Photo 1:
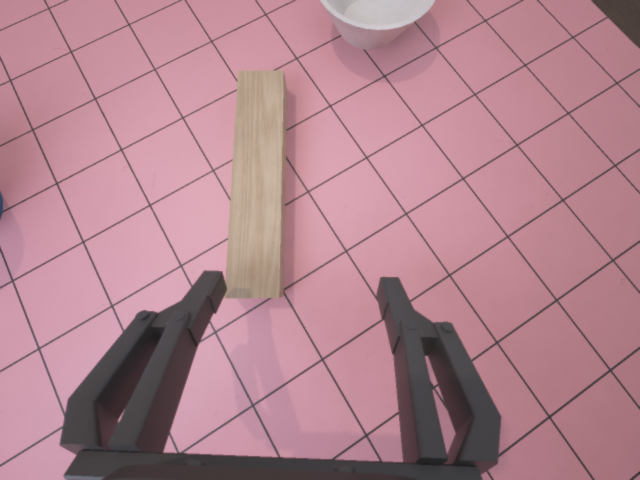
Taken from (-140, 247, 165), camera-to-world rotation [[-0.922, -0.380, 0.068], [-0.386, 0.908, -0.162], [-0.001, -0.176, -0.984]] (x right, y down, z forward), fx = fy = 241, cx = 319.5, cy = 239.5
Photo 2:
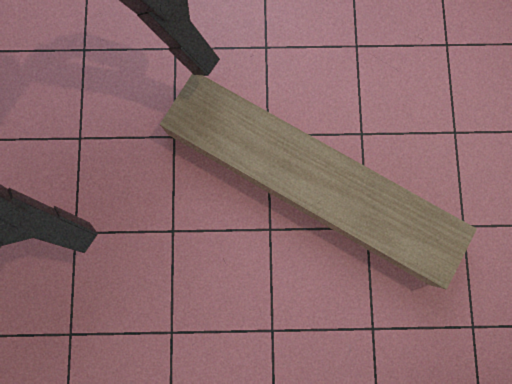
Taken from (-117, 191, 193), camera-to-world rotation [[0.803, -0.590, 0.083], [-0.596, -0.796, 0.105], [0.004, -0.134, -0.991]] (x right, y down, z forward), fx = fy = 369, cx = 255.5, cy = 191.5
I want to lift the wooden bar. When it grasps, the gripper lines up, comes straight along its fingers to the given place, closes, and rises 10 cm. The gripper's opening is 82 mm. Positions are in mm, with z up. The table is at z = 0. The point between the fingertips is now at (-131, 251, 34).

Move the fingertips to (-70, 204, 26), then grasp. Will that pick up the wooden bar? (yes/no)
no

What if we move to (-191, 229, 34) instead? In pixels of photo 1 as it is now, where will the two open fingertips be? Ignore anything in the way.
(344, 286) and (499, 291)

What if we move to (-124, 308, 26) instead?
(170, 374) and (324, 380)
